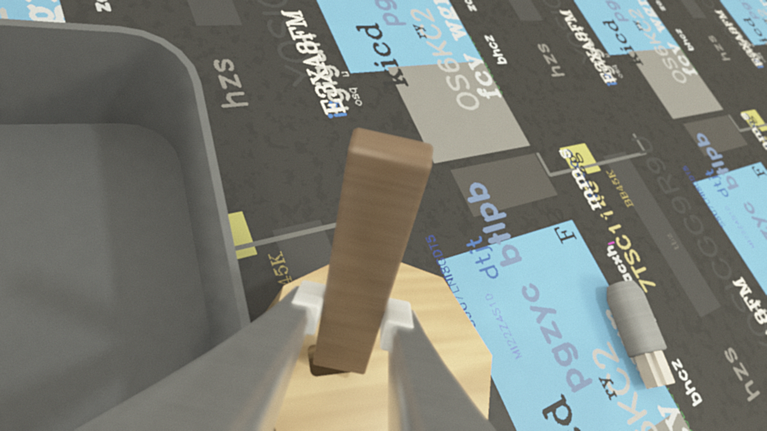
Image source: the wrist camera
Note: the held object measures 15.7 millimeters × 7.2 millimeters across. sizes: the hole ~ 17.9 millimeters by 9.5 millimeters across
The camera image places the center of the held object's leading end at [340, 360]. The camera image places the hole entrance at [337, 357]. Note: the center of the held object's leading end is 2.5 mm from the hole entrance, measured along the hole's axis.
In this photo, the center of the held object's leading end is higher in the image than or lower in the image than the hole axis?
lower
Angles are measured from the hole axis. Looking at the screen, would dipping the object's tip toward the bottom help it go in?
No
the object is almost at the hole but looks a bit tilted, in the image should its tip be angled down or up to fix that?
its tip should be angled up.
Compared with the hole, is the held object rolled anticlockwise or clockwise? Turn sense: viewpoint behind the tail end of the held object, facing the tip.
clockwise
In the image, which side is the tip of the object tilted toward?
Right
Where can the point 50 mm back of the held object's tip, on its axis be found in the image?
[366, 254]
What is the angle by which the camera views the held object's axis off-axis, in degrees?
29°
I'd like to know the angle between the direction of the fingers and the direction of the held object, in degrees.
55°
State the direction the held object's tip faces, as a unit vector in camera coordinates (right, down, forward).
[-0.17, 0.68, 0.71]
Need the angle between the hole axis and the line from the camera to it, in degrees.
23°
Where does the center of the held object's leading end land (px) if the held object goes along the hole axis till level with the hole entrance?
[338, 361]
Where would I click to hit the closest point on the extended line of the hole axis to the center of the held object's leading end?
[339, 355]
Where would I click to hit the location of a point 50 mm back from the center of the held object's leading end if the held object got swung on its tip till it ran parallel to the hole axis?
[413, 308]
